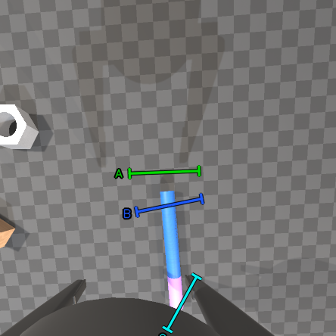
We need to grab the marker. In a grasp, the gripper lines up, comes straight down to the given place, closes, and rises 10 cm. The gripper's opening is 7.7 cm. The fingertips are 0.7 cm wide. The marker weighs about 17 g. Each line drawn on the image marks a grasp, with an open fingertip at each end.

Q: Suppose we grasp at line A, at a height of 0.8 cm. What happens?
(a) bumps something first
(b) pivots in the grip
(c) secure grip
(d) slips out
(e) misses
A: e
